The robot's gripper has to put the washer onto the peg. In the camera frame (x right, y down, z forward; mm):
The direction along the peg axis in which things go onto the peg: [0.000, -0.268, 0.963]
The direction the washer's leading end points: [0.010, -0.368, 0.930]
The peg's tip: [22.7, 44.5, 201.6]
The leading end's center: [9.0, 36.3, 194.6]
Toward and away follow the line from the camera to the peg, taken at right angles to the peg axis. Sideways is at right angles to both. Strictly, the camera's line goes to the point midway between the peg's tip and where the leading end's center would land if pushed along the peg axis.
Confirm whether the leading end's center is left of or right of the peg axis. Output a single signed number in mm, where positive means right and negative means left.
-11.8
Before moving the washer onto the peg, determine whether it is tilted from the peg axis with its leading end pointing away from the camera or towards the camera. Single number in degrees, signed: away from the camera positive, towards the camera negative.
-6
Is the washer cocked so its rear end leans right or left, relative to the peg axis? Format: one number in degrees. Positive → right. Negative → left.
-2
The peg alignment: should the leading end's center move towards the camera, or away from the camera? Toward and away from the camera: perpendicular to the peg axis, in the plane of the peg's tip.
Away
